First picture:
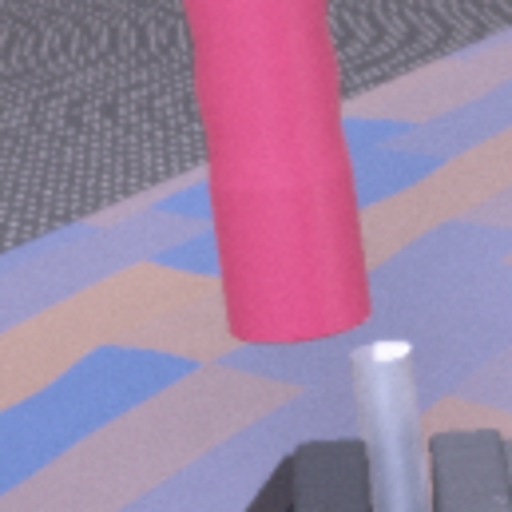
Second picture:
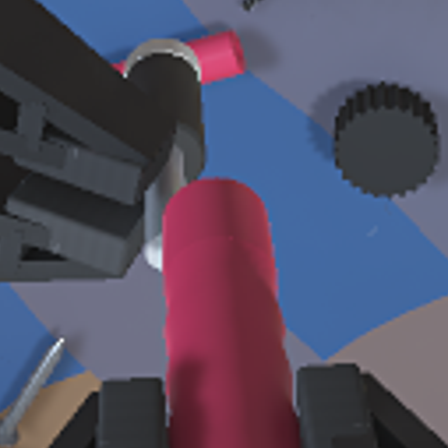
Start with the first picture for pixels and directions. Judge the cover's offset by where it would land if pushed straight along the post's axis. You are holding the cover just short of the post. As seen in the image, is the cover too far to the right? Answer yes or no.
No
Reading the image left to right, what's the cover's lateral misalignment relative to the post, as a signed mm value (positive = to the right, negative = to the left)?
-6.5 mm
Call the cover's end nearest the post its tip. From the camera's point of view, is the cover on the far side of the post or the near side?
The far side
